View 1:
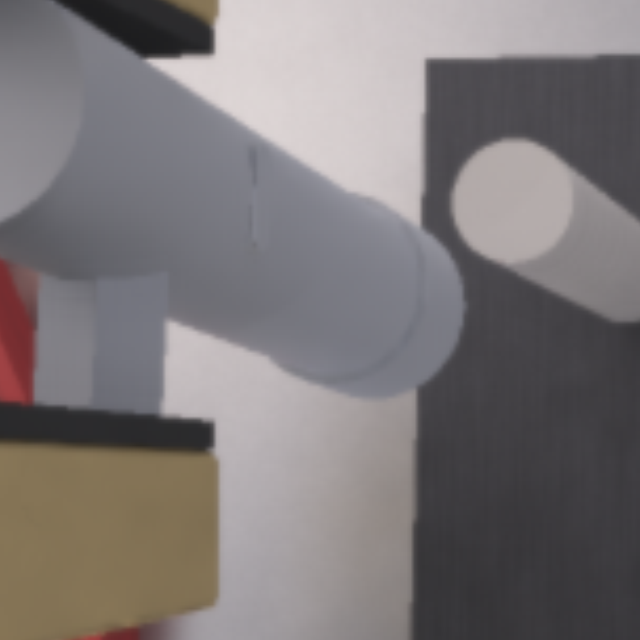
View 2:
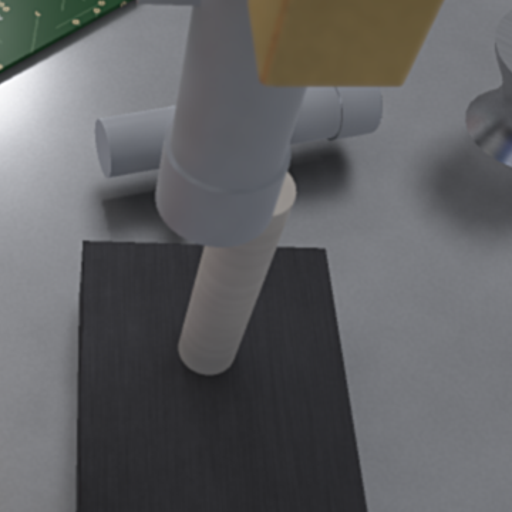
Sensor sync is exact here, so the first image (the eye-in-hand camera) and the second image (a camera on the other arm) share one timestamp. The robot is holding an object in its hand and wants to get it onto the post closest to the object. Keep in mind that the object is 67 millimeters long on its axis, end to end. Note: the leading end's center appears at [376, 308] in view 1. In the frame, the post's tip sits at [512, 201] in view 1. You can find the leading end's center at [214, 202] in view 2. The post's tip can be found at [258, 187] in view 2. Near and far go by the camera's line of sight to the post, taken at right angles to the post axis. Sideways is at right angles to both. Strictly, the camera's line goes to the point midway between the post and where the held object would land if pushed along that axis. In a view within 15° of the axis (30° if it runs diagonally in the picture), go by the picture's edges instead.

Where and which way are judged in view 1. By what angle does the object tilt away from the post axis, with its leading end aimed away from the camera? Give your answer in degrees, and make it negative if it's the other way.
-1

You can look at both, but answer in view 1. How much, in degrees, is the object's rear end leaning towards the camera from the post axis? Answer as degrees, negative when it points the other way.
-1

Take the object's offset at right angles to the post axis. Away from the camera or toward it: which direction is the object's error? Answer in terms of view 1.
Away from the camera.

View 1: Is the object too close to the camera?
No.
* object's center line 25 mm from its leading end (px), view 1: [265, 253]

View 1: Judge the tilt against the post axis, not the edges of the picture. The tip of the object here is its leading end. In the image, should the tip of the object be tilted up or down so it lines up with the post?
up

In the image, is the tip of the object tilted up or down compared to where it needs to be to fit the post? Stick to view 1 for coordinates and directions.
down
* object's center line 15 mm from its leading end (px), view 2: [233, 119]
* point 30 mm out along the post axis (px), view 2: [309, 29]
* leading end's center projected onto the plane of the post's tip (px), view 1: [412, 321]

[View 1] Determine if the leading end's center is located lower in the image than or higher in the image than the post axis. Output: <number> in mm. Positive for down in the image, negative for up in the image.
13

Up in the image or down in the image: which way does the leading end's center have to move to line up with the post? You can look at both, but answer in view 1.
up
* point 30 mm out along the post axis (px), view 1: [407, 134]
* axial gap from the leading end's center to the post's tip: 10 mm
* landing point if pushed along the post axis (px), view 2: [202, 245]
